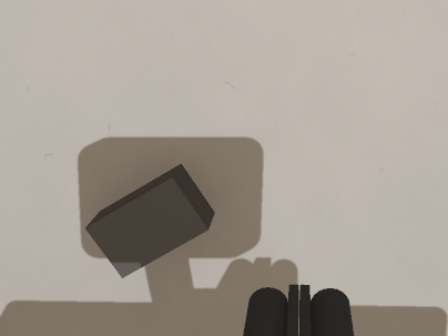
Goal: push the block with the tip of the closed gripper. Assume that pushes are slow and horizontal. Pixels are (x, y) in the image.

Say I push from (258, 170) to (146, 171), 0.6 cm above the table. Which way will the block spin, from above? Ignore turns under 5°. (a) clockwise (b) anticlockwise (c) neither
b
